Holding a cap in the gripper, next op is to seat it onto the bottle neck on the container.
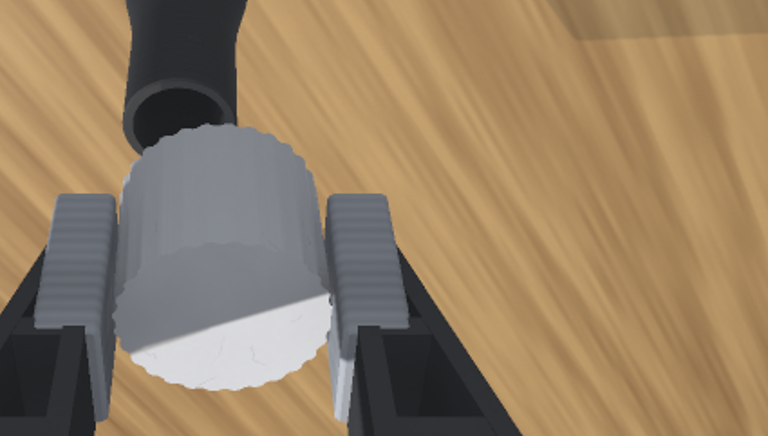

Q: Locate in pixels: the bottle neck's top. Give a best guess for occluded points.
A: (179, 126)
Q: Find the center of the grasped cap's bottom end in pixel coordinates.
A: (218, 201)
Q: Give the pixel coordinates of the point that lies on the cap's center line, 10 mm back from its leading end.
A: (221, 266)
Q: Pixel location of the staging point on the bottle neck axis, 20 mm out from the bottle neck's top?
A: (174, 239)
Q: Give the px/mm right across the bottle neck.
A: 8.1
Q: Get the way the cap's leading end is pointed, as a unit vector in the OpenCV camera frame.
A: [-0.03, -0.64, 0.77]
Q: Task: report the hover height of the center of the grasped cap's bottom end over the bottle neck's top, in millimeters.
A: 16.5
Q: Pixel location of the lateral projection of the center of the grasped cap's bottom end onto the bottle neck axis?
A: (175, 217)
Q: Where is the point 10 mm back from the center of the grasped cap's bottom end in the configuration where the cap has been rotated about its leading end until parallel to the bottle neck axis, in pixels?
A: (218, 266)
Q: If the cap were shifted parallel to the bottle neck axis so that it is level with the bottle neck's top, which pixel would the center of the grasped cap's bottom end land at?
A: (218, 109)
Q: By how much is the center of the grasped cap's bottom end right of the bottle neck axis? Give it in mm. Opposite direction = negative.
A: 4.7
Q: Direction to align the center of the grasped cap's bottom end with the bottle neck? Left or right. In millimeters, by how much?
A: 4.7 mm left
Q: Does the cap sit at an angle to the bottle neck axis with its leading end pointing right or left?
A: left
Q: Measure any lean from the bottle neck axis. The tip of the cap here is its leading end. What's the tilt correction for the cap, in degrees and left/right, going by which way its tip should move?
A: 2° right
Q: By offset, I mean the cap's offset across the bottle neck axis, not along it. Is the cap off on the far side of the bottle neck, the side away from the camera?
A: No
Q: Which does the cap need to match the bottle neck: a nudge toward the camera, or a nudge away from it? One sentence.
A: It needs a nudge away from the camera.
